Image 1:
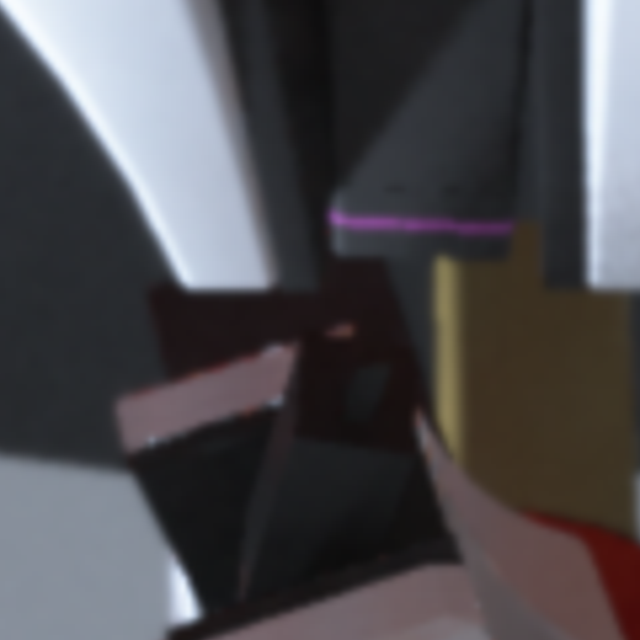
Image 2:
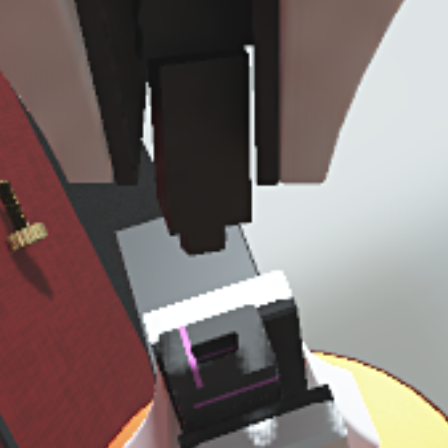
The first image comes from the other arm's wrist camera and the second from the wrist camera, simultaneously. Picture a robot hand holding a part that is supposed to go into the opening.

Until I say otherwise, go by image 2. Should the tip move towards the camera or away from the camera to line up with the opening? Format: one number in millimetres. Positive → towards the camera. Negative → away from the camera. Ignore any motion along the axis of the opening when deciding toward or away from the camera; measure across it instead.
2.6
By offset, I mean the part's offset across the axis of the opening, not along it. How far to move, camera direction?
2.6 mm toward the camera.
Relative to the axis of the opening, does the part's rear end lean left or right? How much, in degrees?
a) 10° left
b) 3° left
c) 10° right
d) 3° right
c
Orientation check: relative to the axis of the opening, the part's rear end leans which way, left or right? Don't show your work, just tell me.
right
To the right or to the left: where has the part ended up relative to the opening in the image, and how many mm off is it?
To the right, 1.6 mm
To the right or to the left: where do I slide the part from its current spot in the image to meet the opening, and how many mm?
To the left, 1.6 mm
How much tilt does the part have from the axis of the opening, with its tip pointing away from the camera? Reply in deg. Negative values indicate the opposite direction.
-13
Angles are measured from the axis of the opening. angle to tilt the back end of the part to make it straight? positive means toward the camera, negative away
+13°
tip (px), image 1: (376, 337)
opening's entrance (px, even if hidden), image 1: (426, 163)
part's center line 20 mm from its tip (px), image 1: (304, 550)
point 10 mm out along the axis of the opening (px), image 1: (423, 274)
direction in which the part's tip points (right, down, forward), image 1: [0.29, -0.70, -0.66]
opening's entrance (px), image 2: (215, 348)
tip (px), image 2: (204, 248)
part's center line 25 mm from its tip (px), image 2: (195, 21)
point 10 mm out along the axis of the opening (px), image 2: (200, 294)
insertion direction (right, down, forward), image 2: [0.10, 0.70, 0.71]
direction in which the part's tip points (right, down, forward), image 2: [-0.01, 0.86, 0.50]
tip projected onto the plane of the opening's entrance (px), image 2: (224, 325)
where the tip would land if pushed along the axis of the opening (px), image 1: (375, 189)
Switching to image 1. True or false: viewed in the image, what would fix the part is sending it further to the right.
True
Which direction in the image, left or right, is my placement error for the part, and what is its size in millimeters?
Left, 2.5 mm
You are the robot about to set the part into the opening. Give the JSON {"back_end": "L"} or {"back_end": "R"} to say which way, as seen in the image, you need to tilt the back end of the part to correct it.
{"back_end": "R"}
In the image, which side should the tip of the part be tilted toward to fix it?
Left
